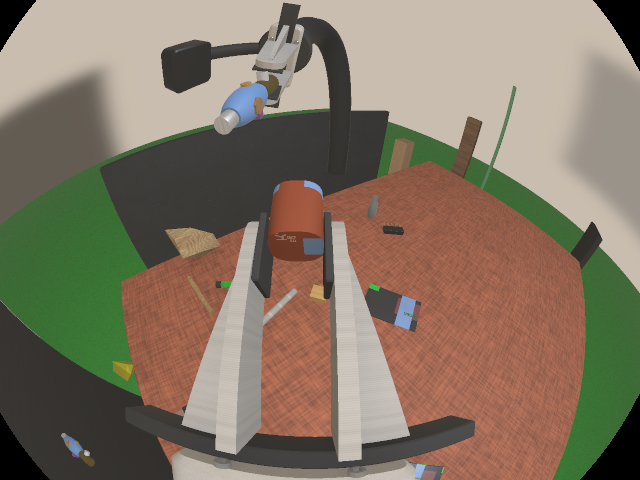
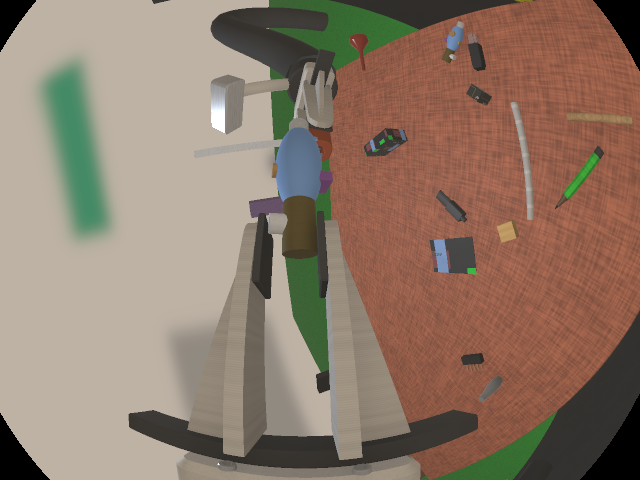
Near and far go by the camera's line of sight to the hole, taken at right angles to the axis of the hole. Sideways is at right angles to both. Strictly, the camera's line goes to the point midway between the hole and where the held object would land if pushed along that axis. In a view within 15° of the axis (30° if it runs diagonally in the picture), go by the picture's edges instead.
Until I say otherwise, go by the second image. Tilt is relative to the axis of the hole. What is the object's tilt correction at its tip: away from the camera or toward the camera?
The tip needs 11° away from the camera.
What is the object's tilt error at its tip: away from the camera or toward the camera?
The tip is off by 11° toward the camera.
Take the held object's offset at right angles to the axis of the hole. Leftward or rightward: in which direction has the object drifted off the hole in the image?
Leftward
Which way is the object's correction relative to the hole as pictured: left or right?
Right
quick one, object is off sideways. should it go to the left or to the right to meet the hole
to the right
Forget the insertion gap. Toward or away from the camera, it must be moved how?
Away from the camera
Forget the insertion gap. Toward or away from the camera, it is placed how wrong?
Too much toward the camera
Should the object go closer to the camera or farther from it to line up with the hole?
Farther
